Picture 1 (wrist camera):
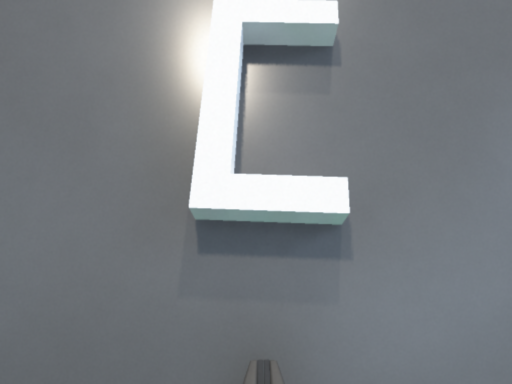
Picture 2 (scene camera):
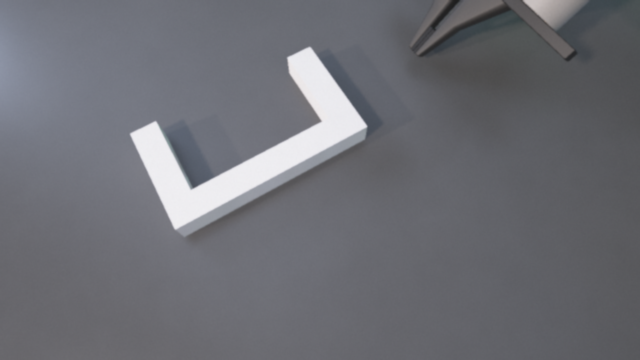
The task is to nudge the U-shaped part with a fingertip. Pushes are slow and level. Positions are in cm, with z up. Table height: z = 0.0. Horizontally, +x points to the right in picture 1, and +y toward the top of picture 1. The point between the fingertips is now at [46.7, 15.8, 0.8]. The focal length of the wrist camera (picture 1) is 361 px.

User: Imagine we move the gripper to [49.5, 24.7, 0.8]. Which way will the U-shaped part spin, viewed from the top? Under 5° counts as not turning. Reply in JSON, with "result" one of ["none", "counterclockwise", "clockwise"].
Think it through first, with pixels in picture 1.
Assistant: The push goes from [263, 366] to [325, 139].
In picture 1, it goes mostly up.
The center of mass is at [251, 100].
The push's line passes right of the center of mass.
Pushing up, right of the center of mass, turns it counterclockwise.
Answer: {"result": "counterclockwise"}
